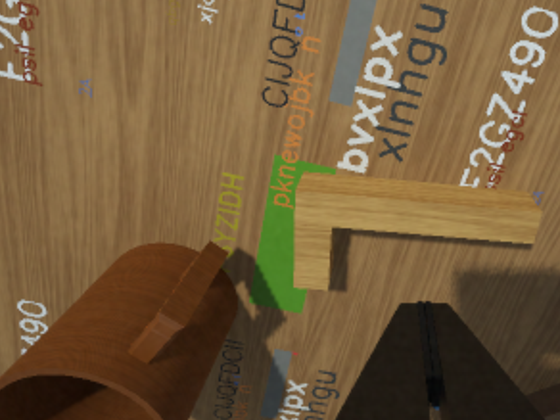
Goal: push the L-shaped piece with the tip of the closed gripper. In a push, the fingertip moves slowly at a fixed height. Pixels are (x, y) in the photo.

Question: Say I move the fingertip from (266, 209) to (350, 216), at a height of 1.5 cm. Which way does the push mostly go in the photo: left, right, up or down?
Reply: right

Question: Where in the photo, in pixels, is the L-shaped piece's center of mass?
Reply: (390, 216)

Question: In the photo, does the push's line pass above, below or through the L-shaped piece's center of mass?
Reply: Through it

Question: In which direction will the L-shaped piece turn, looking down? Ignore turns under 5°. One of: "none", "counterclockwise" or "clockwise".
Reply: none
